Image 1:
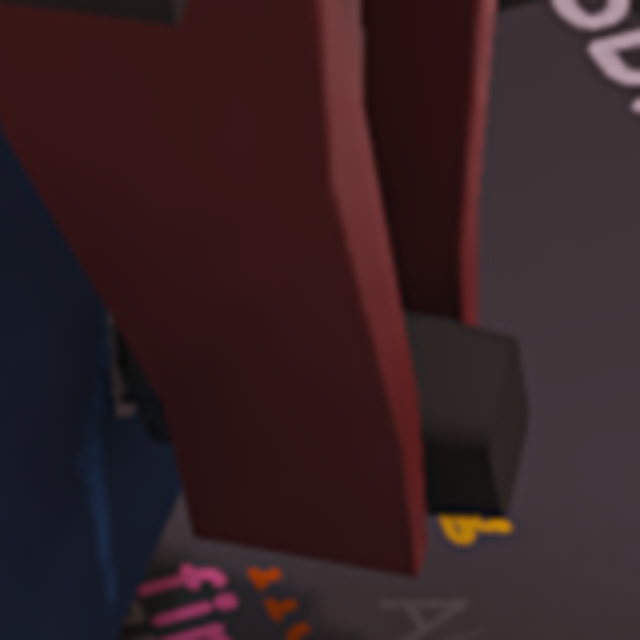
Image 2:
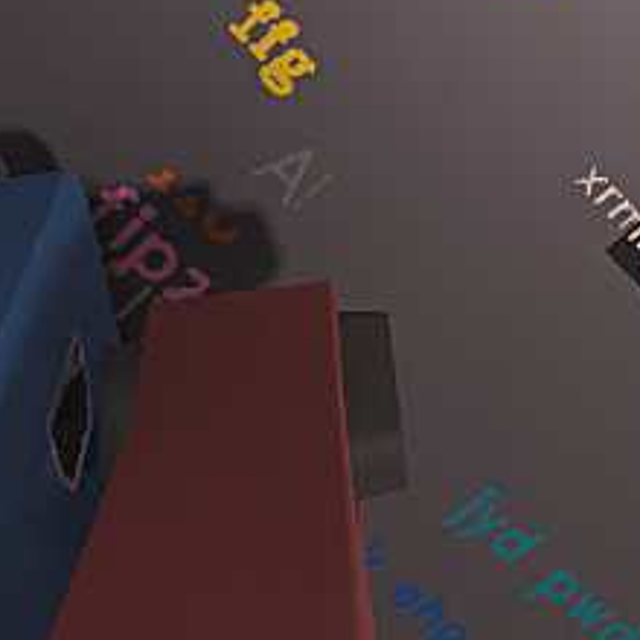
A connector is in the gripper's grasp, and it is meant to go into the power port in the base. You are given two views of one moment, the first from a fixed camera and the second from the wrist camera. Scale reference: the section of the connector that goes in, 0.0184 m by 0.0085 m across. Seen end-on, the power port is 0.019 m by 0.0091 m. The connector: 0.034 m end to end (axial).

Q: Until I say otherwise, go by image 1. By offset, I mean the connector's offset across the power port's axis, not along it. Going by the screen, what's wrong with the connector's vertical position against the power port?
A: It's low
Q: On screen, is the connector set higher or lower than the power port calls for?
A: lower
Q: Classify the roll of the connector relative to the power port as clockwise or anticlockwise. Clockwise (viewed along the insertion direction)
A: anticlockwise
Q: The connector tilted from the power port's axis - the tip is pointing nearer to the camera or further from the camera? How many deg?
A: 0°
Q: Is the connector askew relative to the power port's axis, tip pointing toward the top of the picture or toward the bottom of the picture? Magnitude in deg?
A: 0°
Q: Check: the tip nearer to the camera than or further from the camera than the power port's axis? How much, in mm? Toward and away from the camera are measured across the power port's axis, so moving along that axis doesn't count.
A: nearer, 1.4 mm
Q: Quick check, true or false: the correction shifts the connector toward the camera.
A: False
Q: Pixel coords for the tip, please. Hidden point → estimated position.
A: (148,371)
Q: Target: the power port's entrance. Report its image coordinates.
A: (130,320)
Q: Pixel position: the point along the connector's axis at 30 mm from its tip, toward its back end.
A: (466,423)
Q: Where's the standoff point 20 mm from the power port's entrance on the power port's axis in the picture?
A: (338,354)
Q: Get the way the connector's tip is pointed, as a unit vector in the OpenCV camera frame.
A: [-0.94, -0.17, 0.29]
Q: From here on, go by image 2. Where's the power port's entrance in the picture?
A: (72,416)
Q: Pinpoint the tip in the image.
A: (107,431)
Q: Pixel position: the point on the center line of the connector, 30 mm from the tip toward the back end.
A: (363,402)
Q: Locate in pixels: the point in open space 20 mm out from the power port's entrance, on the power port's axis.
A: (246,396)
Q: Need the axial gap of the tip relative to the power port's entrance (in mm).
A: 2.9 mm
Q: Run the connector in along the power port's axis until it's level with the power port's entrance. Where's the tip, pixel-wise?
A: (82,434)
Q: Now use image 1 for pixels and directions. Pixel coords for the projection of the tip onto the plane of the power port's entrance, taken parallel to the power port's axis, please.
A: (118,366)
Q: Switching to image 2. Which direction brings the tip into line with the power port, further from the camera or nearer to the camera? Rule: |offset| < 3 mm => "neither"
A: nearer
